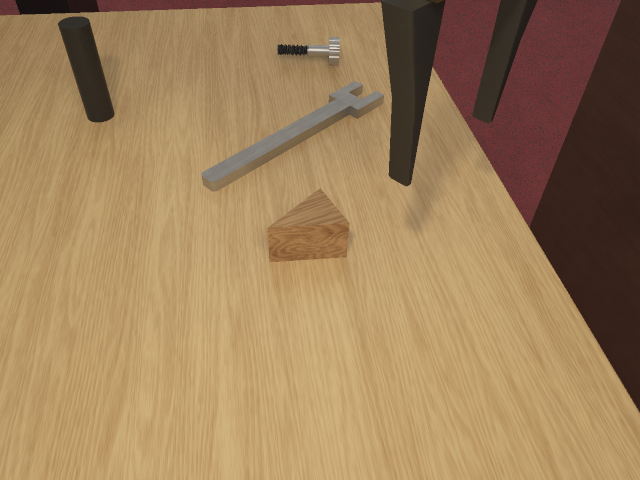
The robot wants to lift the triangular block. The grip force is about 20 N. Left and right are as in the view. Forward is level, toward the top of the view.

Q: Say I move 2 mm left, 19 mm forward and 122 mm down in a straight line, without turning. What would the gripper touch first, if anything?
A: The table
